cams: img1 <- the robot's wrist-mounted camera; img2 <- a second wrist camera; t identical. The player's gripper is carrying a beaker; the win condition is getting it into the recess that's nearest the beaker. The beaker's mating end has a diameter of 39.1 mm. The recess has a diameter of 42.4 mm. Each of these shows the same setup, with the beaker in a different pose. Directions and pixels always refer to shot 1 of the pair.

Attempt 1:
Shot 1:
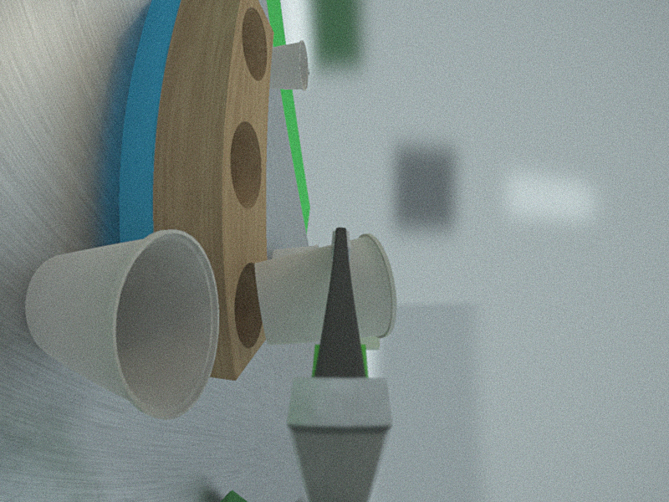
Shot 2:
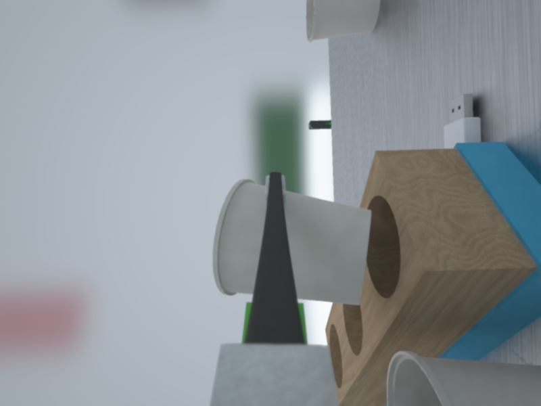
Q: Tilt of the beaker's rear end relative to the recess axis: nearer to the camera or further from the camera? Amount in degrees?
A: 15.7° further
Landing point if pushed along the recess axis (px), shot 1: (248, 303)
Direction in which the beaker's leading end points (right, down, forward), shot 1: [-0.96, 0.14, -0.24]
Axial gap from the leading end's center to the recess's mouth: 6.6 mm

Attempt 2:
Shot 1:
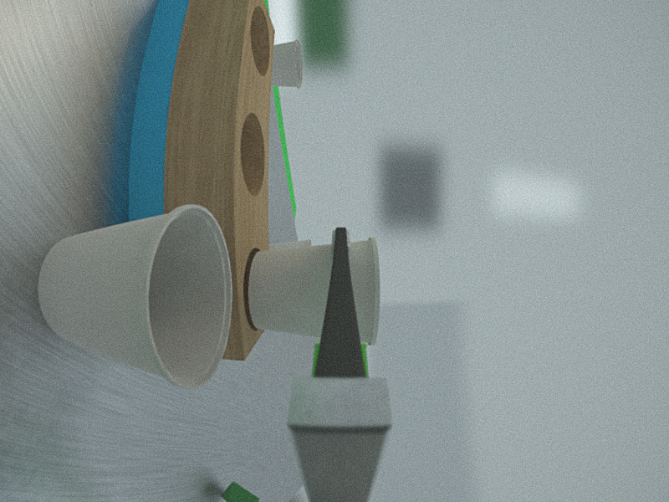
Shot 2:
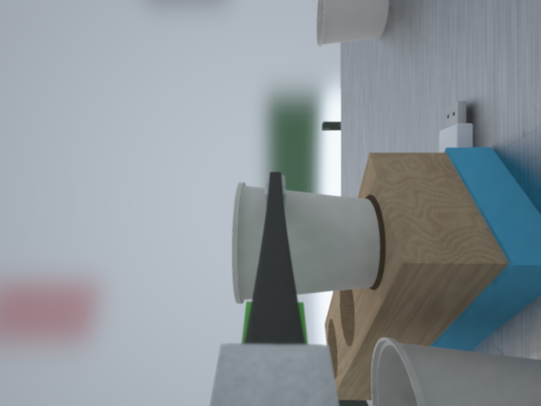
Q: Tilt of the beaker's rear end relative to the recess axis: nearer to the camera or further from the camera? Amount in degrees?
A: 0.1° further
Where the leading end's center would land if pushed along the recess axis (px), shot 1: (256, 289)
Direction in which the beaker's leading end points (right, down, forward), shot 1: [-1.00, 0.00, 0.01]
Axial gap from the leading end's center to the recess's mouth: 2.1 mm

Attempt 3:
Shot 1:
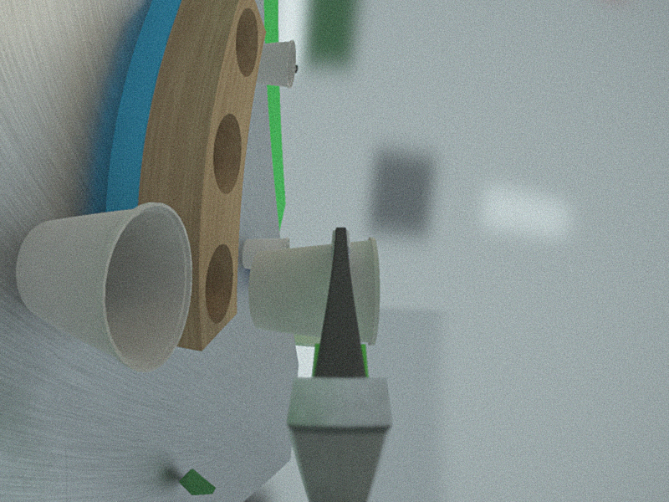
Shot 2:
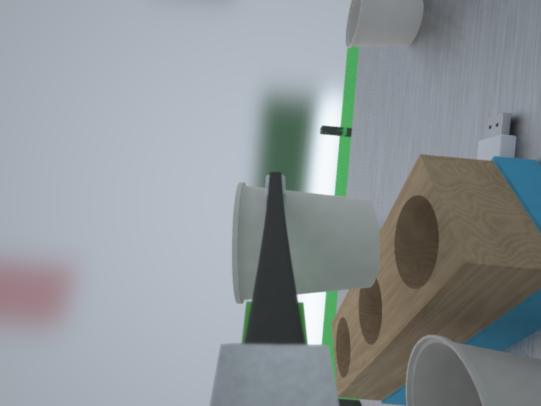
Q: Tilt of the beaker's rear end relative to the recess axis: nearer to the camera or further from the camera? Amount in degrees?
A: 3.3° nearer
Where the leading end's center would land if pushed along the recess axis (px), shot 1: (218, 285)
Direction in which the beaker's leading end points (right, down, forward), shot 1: [-1.00, 0.00, 0.01]
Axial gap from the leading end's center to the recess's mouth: 22.5 mm

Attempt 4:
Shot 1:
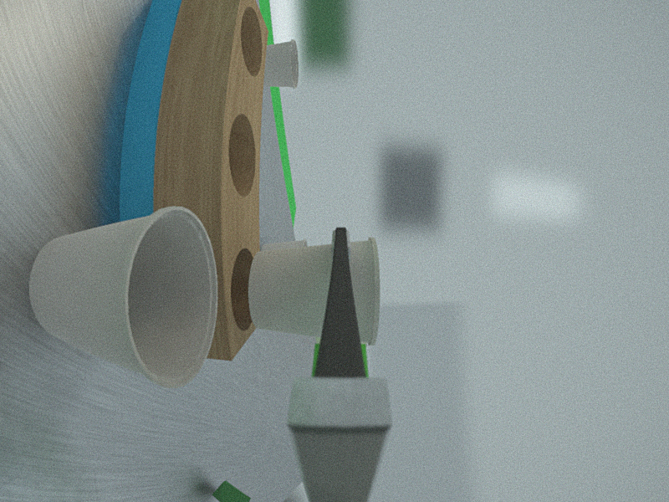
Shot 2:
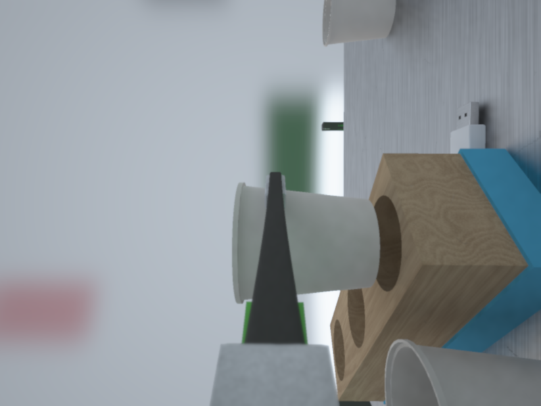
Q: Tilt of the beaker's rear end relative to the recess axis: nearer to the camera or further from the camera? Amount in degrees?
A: 0.0°
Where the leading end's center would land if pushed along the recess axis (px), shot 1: (245, 289)
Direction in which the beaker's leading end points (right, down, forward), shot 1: [-1.00, 0.00, 0.01]
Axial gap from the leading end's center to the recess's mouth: 7.8 mm
